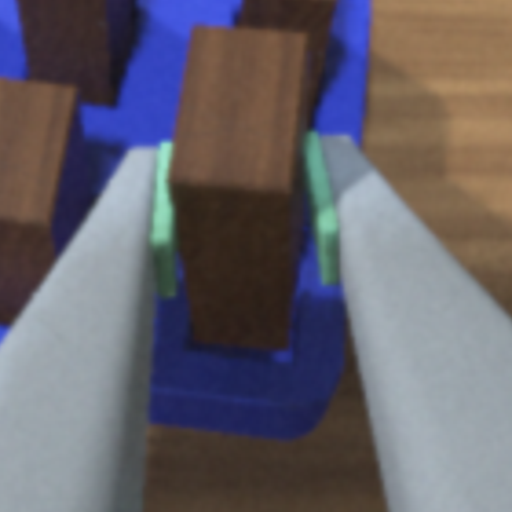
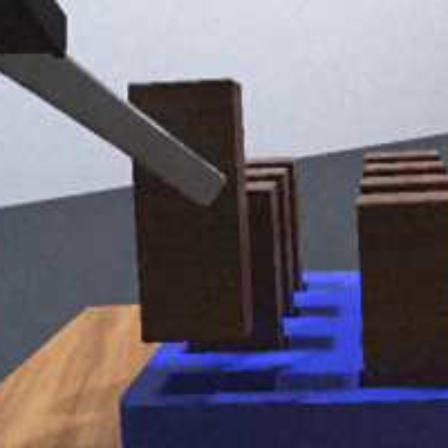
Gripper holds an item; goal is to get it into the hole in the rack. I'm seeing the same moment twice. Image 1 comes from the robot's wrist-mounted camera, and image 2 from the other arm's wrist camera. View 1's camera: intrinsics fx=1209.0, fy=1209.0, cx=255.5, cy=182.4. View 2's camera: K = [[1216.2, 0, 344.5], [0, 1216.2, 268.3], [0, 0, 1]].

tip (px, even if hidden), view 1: (250, 282)
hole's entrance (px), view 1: (248, 285)
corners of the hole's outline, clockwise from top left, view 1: (206, 212), (305, 225), (291, 361), (187, 348)
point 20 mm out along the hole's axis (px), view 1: (260, 221)
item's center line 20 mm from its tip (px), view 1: (246, 212)
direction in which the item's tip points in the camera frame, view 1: [0.02, 0.46, 0.89]
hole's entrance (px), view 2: (218, 381)
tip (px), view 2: (199, 337)
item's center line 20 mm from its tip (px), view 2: (192, 220)
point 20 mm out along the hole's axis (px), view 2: (211, 268)
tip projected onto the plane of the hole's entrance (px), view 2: (202, 382)
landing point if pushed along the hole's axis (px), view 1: (246, 305)
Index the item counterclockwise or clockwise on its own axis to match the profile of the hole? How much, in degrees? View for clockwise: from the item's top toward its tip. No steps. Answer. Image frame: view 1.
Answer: 0°
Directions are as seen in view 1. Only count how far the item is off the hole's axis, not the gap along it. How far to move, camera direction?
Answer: 3 mm away from the camera.
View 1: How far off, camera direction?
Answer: 3 mm too close to the camera.
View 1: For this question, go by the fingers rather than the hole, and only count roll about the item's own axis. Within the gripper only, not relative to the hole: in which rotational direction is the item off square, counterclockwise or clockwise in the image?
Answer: Clockwise
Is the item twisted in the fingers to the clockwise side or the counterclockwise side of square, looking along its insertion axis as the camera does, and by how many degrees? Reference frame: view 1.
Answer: the clockwise side, 10 degrees
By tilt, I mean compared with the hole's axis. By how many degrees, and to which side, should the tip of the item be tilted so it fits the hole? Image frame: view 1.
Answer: 6° to the left
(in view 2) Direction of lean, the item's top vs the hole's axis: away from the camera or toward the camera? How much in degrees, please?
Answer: 5° away
